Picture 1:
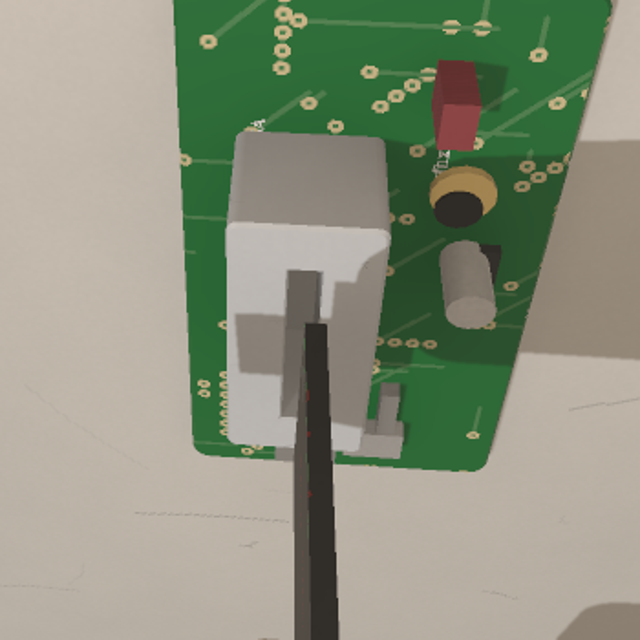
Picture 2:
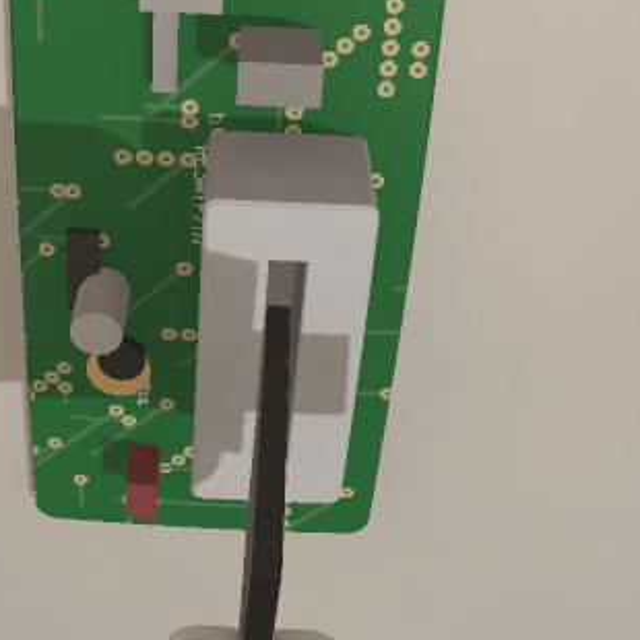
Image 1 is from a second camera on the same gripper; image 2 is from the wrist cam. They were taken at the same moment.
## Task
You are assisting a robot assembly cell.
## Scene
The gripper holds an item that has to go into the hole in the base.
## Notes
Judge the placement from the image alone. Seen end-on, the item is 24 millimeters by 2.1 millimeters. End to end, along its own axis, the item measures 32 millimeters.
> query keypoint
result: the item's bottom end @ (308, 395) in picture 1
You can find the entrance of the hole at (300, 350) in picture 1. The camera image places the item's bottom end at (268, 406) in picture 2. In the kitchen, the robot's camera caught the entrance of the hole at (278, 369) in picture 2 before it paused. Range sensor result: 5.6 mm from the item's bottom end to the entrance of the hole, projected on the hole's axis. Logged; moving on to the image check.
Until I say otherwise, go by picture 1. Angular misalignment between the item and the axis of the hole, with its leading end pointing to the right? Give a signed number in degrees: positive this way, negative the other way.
-2

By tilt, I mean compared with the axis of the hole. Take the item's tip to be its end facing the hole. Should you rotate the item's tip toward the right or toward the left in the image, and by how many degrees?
Toward the right, 2°

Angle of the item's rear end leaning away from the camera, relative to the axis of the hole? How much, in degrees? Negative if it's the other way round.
0

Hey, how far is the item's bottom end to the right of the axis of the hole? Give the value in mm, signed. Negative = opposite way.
+1

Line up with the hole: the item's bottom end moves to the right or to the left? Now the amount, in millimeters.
Left, 1 mm
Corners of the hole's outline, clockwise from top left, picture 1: (288, 271), (323, 272), (311, 420), (281, 418)
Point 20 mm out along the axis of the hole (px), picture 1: (296, 528)
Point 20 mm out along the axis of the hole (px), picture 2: (280, 514)
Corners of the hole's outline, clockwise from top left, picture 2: (268, 261), (306, 263), (286, 462), (252, 461)
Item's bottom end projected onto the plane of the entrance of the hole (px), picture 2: (268, 369)
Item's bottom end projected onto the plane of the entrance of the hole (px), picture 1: (309, 350)
